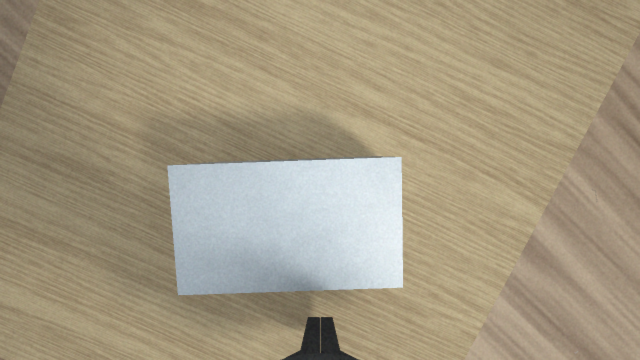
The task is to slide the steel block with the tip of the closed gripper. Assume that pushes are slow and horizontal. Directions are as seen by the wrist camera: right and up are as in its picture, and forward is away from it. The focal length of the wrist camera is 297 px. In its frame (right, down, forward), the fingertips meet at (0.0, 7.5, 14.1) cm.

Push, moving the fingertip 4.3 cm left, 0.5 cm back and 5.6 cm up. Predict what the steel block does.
It slides, and turns clockwise by about 30° (seen from above).

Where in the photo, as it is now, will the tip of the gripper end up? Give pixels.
(227, 222)

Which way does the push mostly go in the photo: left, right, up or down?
up
